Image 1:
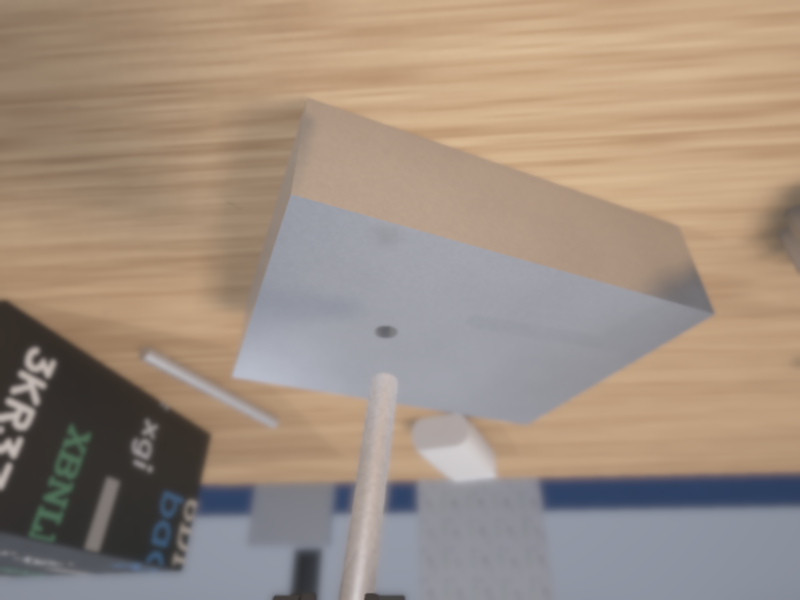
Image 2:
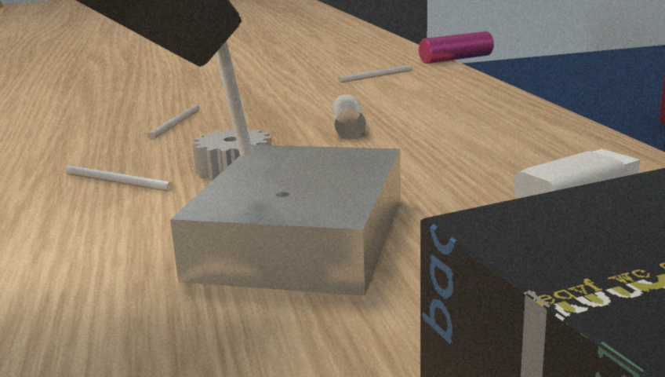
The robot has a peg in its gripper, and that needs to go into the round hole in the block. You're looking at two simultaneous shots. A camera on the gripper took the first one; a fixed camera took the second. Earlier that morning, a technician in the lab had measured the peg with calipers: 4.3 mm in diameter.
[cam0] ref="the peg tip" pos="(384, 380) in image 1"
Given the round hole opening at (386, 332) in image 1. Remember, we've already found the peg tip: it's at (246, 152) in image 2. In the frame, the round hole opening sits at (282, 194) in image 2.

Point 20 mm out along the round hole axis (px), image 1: (384, 432)
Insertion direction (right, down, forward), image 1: [0.00, -0.83, 0.56]
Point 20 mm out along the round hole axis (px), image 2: (278, 136)
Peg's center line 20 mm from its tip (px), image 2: (232, 94)
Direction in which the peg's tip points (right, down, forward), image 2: [0.16, 0.88, 0.45]
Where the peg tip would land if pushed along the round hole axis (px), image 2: (250, 197)
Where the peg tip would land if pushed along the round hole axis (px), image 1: (386, 300)
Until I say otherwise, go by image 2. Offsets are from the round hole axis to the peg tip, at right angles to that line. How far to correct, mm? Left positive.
-10.9 mm
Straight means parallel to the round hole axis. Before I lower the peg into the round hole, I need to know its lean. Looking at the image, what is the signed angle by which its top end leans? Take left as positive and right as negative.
8°
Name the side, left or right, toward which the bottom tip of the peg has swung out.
right
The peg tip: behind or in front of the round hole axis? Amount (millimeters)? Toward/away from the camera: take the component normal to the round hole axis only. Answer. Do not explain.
0.3 mm in front
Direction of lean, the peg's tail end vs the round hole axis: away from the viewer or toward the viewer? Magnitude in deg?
6 degrees toward
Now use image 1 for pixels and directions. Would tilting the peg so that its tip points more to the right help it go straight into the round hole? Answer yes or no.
no
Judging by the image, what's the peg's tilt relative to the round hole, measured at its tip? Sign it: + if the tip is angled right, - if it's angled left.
5°
